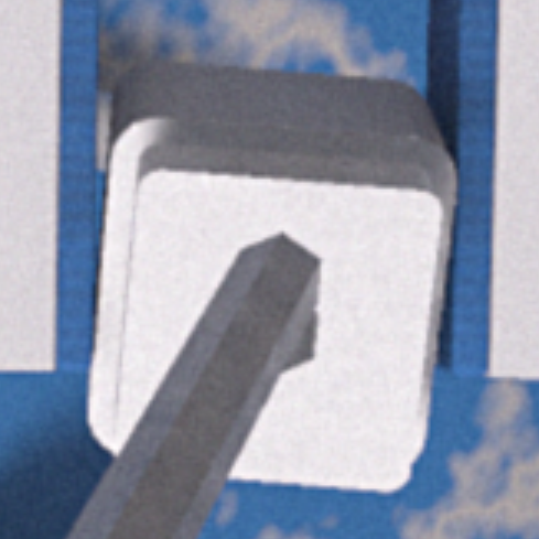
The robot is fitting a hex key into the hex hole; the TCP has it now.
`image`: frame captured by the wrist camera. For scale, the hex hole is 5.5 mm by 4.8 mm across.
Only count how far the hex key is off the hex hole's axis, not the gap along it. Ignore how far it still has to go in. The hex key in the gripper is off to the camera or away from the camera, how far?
To the camera, 6.3 mm.
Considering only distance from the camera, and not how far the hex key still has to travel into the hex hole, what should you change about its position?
Move it farther from the camera
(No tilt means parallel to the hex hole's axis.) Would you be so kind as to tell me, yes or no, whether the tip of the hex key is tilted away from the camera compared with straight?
No
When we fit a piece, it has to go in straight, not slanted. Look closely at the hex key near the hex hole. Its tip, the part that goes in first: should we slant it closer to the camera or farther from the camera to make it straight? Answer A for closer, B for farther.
B
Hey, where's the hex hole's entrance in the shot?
[275, 332]
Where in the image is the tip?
[280, 274]
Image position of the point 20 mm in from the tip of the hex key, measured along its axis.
[201, 416]
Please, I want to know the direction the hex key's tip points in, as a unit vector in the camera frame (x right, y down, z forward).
[0.31, -0.39, 0.87]
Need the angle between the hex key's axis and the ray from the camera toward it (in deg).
23
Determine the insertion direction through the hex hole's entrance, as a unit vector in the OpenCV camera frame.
[0.08, -0.31, 0.95]
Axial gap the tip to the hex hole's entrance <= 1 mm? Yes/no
No
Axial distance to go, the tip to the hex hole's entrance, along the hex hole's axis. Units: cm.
1.10 cm
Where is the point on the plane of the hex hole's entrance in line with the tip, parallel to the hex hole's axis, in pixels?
[271, 223]
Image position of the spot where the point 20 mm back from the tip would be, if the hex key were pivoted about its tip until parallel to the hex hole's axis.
[300, 381]
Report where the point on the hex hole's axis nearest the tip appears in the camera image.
[284, 388]
